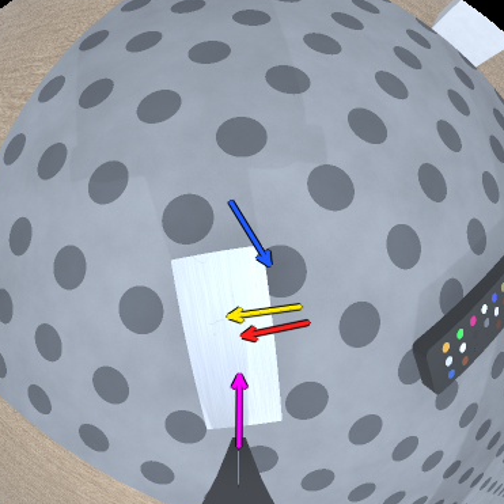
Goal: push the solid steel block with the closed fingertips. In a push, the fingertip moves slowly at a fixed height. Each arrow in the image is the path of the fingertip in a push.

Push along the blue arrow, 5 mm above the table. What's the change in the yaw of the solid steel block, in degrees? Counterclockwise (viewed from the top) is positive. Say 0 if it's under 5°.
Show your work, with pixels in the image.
The push goes from [231, 202] to [268, 263].
In the image, it goes mostly down.
The center of mass is at [232, 341].
The push's line passes right of the center of mass.
Pushing down, right of the center of mass, turns it clockwise.
Answer: -14
